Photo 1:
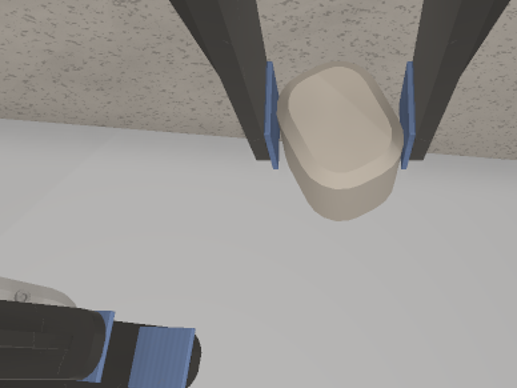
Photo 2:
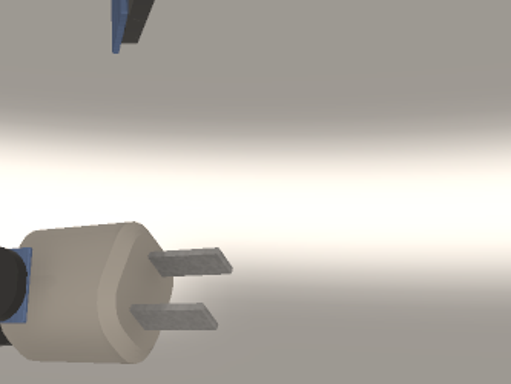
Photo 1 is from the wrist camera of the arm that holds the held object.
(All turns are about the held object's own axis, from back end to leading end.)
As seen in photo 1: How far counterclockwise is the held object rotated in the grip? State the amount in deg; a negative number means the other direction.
+28
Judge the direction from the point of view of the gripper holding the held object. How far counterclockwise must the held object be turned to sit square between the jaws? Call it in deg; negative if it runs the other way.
-28
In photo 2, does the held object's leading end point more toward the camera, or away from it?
toward
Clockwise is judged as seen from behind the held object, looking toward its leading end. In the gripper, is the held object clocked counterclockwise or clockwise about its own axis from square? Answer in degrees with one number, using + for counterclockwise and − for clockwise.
+28
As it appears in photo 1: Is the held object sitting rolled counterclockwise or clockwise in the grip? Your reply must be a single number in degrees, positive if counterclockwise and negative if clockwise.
+28
